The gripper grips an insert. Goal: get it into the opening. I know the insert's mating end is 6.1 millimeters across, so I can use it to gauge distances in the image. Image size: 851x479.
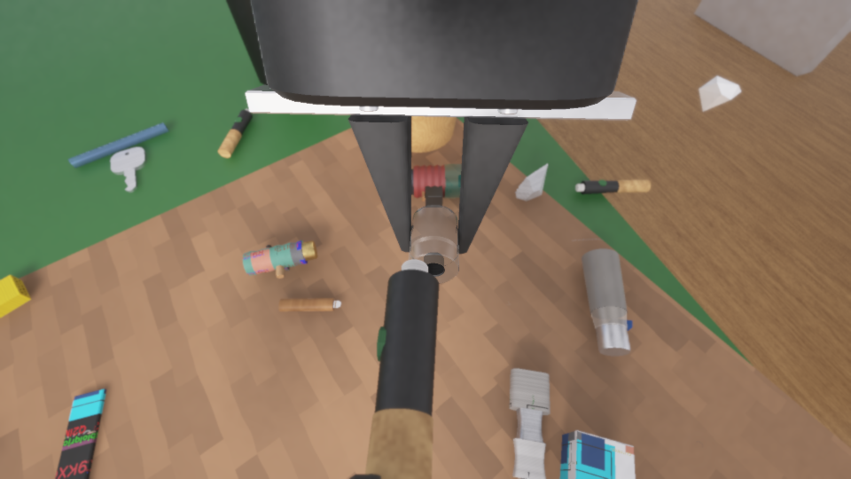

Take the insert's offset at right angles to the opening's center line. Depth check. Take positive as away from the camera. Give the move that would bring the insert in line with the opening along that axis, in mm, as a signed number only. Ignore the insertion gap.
+30.7

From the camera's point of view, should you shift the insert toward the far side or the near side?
The far side

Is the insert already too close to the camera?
Yes

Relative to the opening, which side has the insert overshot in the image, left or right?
Left

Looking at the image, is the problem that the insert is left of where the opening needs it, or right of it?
It's left of it.
